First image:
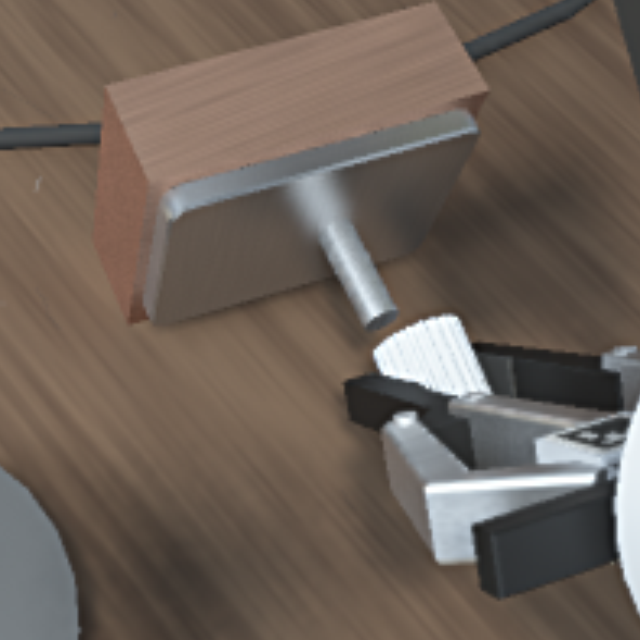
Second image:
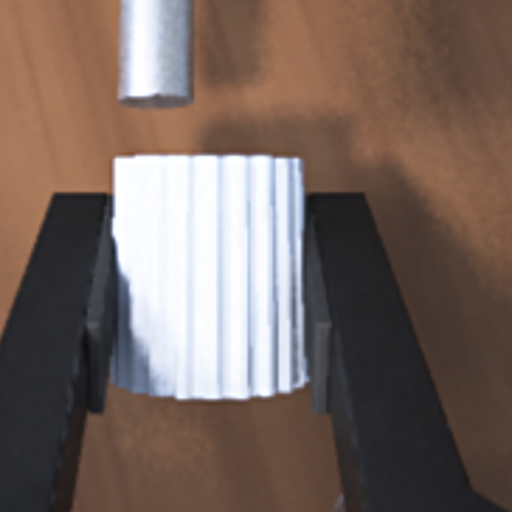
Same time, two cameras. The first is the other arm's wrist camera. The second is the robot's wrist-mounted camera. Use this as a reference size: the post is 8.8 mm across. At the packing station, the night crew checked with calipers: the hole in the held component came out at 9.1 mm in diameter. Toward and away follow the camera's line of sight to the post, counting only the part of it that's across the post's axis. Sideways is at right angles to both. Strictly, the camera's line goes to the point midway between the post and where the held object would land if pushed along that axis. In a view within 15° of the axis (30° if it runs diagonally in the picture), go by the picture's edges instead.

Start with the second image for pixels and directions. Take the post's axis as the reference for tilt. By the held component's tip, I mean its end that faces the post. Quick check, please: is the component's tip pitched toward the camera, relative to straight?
Yes

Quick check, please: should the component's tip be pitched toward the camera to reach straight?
No

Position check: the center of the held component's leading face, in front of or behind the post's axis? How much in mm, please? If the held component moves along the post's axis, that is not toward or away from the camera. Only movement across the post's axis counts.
behind, 0.1 mm

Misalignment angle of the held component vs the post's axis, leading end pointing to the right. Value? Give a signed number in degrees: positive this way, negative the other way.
0

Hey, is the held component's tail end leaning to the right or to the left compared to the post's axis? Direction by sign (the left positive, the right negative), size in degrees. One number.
0
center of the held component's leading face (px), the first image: x=415, y=337
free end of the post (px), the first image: x=381, y=320
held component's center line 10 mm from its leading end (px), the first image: x=431, y=374
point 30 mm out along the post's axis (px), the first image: x=436, y=427
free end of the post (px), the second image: x=156, y=101
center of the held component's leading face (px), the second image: x=209, y=159
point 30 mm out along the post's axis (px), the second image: x=154, y=387
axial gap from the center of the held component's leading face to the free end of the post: 6.5 mm
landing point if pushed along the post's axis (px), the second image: x=208, y=101
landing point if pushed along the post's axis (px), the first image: x=403, y=314

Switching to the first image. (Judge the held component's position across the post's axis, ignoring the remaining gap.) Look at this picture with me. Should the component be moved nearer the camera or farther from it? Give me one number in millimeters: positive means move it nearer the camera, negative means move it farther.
+3.1 mm

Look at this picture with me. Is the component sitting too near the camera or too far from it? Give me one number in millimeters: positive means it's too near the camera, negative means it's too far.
-3.1 mm

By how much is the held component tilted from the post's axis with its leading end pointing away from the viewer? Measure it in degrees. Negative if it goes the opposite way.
-6

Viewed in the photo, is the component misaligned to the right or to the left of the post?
Right

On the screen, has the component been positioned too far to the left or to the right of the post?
It has been positioned too far to the right.
